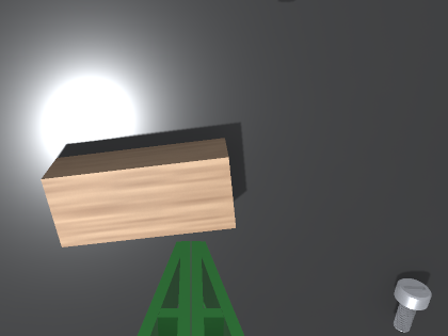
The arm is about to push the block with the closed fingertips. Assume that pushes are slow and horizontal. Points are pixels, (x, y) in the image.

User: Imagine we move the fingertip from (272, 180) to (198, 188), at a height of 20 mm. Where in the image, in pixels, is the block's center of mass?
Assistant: (143, 192)

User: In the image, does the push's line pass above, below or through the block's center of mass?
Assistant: Through it

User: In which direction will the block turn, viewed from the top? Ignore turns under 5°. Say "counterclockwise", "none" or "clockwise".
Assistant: none
